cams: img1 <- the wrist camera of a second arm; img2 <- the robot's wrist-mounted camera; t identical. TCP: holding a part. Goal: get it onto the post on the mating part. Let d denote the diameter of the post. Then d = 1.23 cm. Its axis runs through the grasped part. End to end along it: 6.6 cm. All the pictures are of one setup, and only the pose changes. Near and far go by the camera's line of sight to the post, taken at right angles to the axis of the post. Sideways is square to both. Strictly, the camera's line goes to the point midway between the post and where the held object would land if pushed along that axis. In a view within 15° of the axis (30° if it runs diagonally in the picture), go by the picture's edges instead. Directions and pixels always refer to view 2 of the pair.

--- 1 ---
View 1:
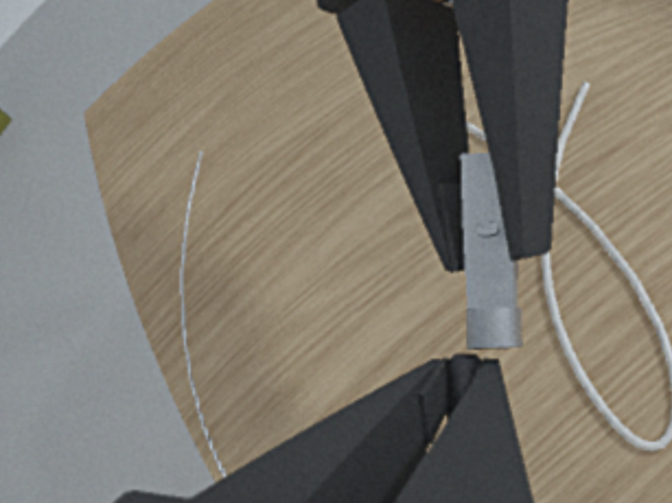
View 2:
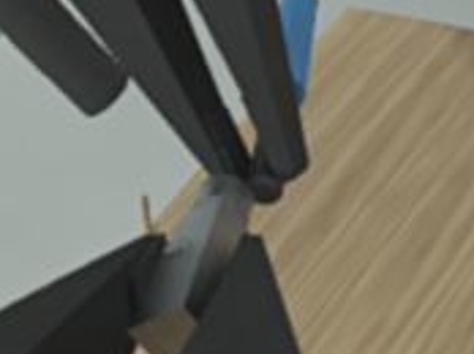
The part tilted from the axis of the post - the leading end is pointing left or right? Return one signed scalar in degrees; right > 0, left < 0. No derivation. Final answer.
3

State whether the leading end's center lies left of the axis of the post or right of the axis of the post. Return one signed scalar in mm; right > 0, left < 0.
-11.7
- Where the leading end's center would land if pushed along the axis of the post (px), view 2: (225, 196)
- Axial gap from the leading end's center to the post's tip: 1.3 mm

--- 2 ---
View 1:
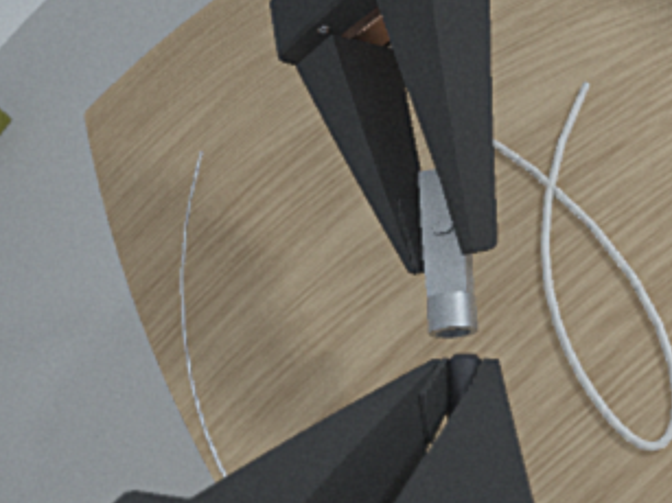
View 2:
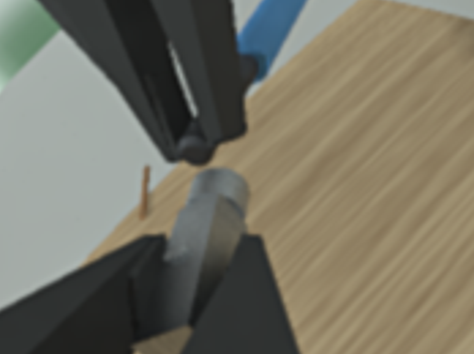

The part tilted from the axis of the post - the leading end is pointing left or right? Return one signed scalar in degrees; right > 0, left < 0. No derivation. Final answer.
-7

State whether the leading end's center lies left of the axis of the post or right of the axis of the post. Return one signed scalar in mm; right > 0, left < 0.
13.0
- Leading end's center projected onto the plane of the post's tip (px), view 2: (228, 173)
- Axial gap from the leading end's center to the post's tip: 9.2 mm

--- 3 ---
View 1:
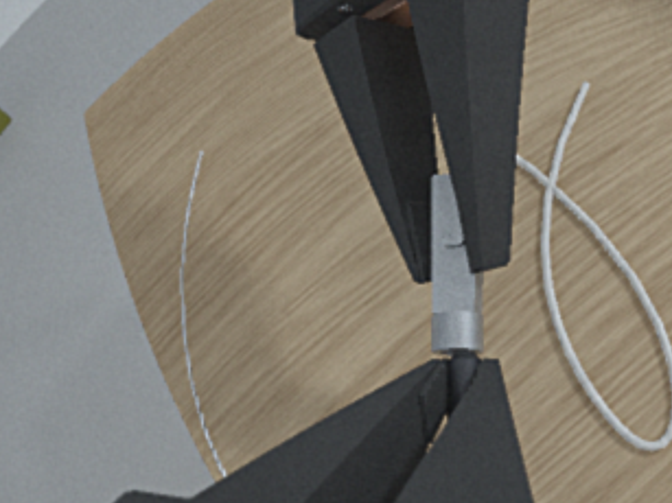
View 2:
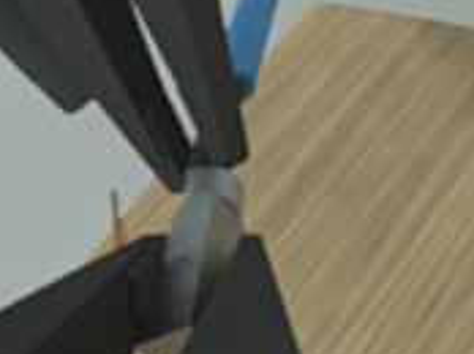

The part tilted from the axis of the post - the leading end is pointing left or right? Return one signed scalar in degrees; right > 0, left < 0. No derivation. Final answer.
-2

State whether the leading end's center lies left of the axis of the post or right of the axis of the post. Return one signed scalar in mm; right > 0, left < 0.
5.1
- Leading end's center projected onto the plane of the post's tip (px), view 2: (216, 188)
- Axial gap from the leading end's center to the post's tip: 1.0 mm

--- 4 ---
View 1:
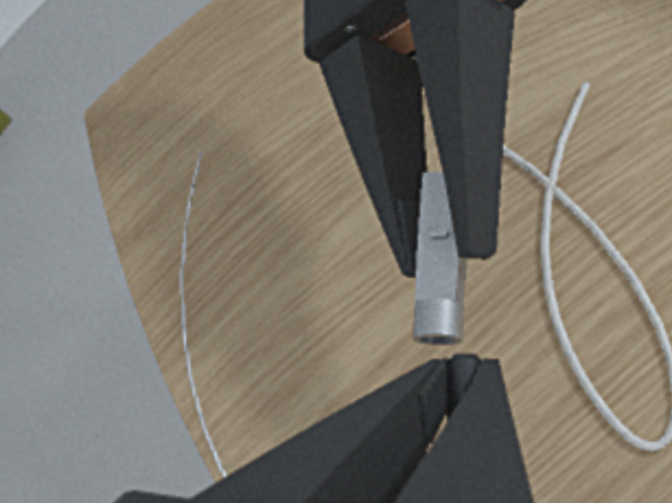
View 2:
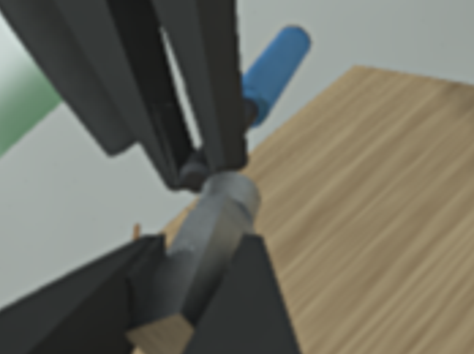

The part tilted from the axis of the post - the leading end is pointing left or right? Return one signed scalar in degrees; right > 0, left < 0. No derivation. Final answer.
-5

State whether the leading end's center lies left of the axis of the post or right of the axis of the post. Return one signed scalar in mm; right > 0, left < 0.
12.6
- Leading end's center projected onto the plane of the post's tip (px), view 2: (237, 187)
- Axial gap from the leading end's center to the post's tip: 6.0 mm
